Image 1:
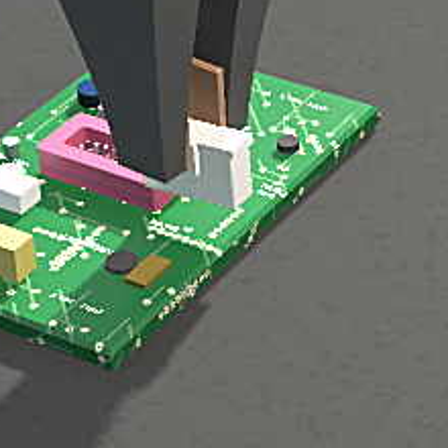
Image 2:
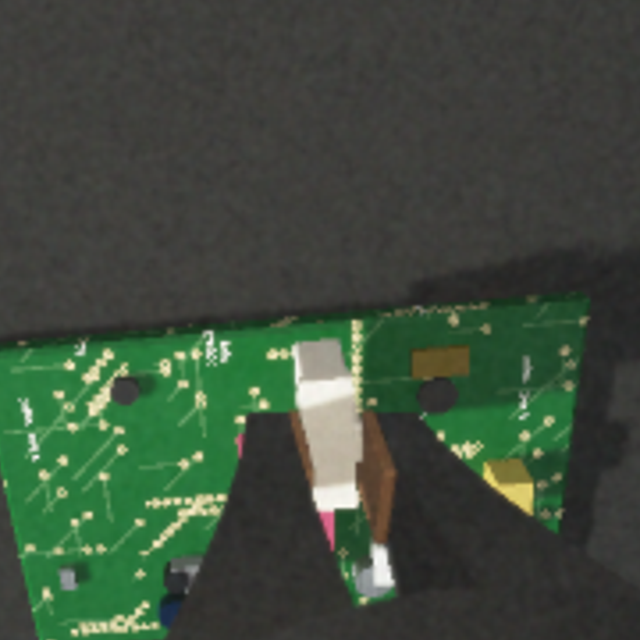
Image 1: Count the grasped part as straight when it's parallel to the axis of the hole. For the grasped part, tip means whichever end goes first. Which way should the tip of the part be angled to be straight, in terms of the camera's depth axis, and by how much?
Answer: Away from the camera, 3°
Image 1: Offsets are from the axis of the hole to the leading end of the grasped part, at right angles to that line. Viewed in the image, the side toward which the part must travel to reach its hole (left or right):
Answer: Left
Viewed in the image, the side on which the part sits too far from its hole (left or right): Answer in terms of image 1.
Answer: Right
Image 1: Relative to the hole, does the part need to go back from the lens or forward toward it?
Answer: Back from the lens, 20.4 mm.
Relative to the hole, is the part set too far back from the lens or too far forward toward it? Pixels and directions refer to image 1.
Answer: Too far forward toward the lens, 20.4 mm.
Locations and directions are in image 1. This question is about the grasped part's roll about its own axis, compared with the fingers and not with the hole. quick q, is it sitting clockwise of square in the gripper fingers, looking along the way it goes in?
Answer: no
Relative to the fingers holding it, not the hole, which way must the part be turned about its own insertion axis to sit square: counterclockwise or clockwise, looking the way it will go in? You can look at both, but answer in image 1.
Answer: Clockwise
